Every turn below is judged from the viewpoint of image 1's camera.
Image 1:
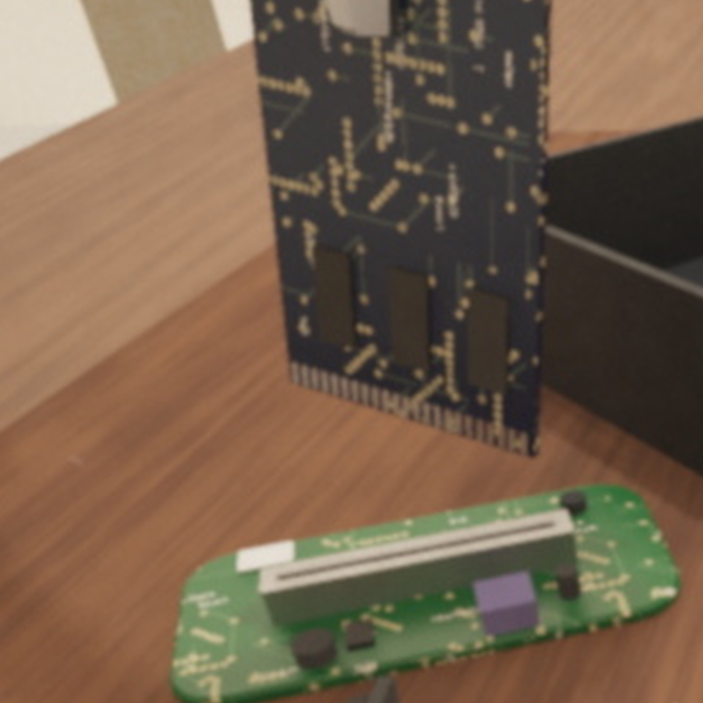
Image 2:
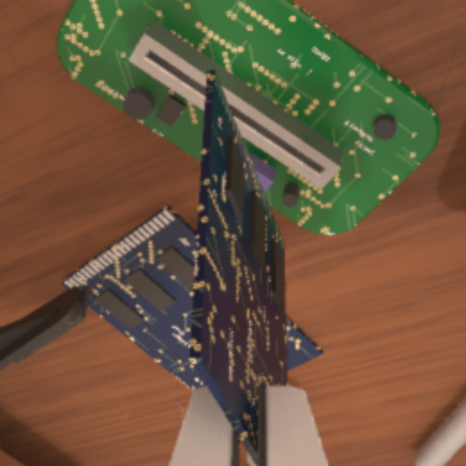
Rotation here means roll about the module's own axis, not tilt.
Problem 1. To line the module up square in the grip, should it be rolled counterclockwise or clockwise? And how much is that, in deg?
Clockwise, 18°
